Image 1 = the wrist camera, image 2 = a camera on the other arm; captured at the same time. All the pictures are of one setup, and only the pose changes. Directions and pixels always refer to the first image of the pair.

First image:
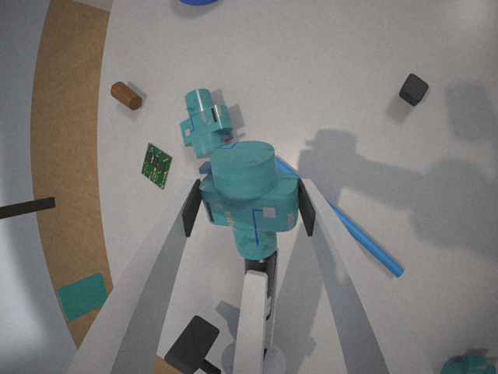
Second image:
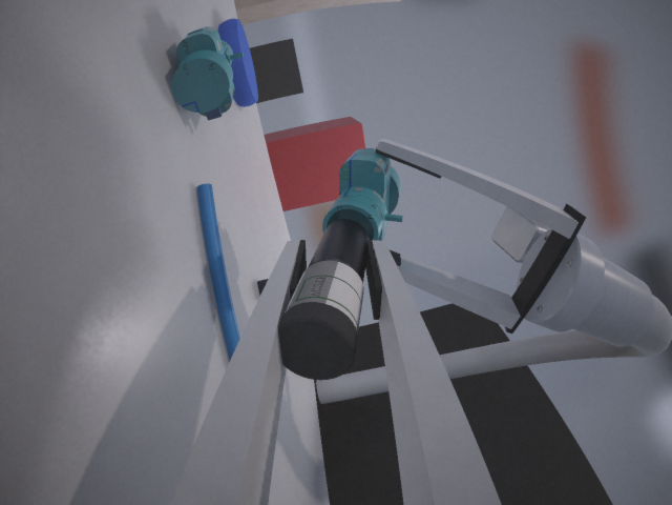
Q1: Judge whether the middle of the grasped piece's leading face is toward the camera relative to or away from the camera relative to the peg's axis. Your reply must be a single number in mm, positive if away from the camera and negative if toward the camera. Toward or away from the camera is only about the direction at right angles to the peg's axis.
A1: -0.5

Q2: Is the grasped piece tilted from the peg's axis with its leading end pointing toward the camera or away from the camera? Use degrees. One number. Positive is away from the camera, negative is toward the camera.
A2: 6

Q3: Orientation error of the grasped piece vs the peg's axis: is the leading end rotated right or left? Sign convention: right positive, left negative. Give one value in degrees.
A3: 7

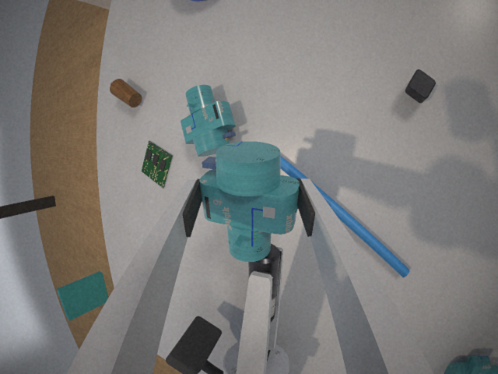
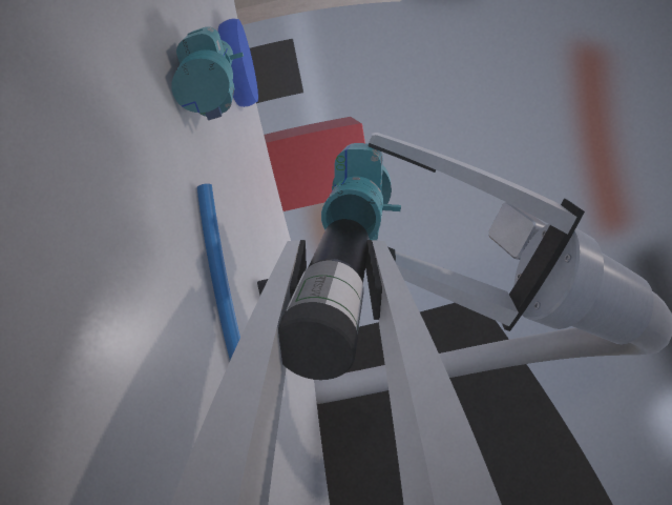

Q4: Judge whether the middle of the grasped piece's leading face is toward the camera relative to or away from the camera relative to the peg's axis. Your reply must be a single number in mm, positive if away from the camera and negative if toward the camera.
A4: 1.0

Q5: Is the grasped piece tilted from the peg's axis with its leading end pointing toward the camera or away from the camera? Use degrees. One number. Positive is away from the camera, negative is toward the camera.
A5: 1

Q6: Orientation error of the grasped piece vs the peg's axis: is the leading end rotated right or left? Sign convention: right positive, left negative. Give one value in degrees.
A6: 0

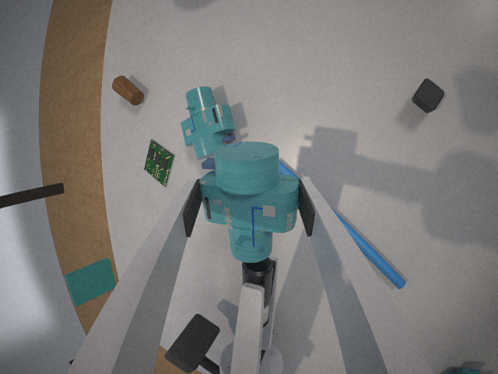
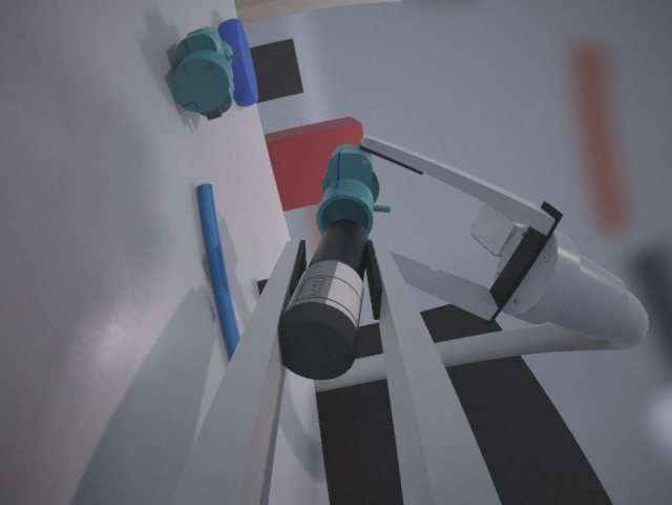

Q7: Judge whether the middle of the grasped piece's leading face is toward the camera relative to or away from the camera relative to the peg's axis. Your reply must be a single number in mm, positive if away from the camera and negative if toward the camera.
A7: 3.4

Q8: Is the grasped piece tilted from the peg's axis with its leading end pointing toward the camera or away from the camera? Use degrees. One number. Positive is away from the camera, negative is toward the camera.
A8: -4

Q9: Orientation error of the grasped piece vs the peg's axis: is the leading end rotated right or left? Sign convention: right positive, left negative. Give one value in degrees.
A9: 2
